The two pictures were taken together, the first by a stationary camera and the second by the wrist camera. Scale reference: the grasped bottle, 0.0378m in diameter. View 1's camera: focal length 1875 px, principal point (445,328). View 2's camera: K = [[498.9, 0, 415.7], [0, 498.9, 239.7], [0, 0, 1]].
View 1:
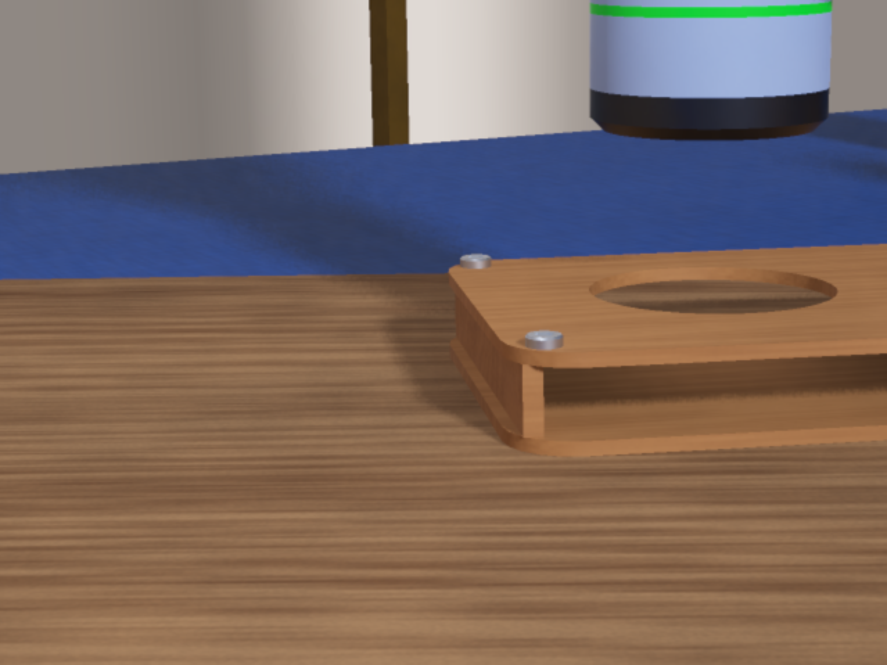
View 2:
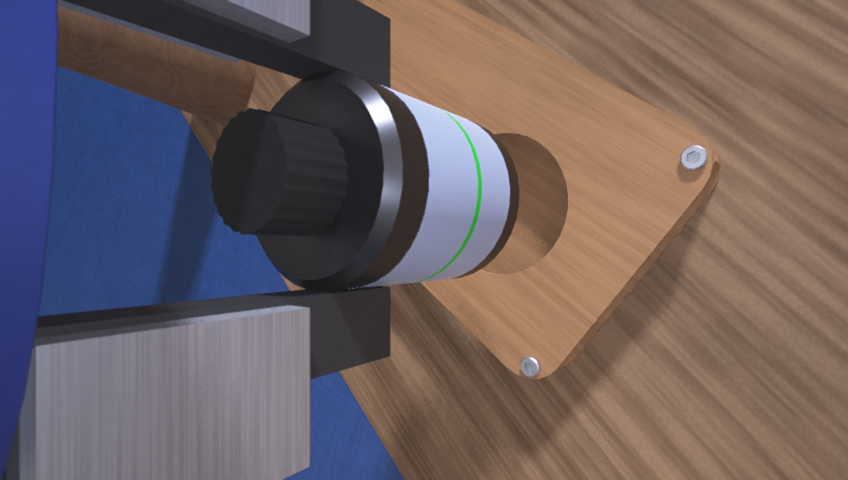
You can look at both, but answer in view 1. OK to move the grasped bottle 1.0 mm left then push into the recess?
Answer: No. That move goes the wrong way. Move the grasped bottle 1.0 mm right. Then slide it straight in.
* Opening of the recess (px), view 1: (712,289)
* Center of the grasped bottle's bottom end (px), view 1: (707,128)
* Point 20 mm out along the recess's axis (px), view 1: (713,166)
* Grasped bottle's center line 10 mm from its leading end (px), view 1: (708,65)
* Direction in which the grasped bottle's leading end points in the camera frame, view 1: [0.01, 0.98, 0.22]
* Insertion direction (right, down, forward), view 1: [0.02, 0.98, 0.21]
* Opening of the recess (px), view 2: (498,204)
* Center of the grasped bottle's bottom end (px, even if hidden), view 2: (450,200)
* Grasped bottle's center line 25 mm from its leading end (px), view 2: (383,190)
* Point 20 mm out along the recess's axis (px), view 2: (461,199)
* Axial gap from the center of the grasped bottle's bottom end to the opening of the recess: 26.2 mm
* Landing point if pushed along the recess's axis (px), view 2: (500,206)
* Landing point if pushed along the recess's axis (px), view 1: (705,289)
